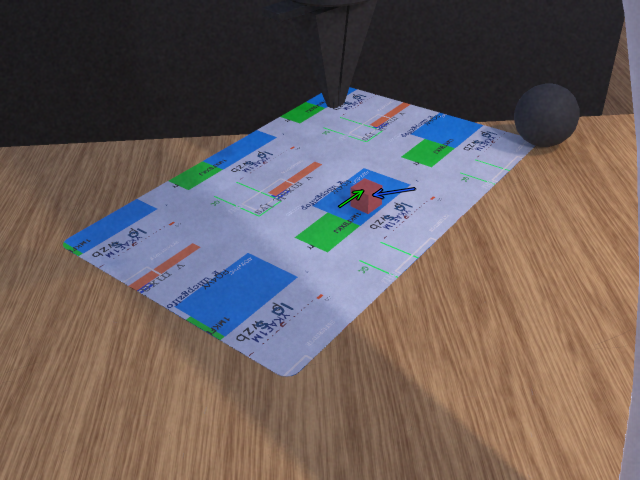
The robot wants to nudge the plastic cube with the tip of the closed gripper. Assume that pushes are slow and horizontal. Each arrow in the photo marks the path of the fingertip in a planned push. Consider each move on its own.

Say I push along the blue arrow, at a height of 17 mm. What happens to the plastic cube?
It slides, and turns clockwise by about 5° (seen from above).

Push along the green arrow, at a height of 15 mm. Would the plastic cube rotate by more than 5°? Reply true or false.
true
